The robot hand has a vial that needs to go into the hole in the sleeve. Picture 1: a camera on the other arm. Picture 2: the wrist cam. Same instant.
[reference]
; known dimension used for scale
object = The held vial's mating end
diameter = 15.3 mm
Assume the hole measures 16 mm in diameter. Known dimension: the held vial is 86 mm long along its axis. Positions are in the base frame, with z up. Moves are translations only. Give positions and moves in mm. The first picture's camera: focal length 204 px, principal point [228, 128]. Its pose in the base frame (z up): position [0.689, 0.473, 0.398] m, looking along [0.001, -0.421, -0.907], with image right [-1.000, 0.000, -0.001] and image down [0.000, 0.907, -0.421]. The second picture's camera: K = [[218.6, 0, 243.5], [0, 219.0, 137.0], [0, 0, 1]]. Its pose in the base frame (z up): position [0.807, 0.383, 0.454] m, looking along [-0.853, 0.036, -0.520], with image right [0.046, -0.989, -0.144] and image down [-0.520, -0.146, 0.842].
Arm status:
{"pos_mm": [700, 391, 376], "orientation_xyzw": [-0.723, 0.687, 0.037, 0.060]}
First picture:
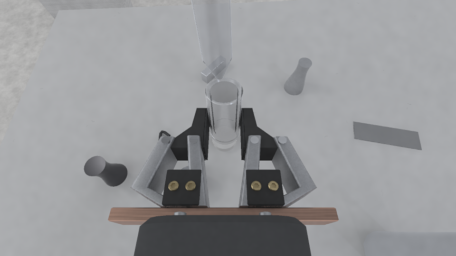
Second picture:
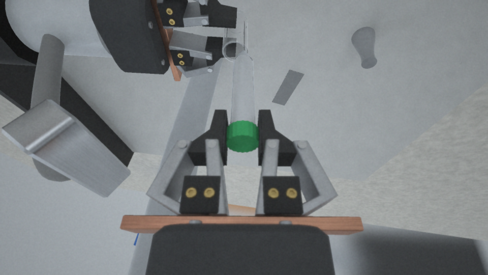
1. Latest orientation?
[-0.723, 0.687, 0.037, 0.060]
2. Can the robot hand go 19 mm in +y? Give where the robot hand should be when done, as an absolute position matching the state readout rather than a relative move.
[700, 410, 376]
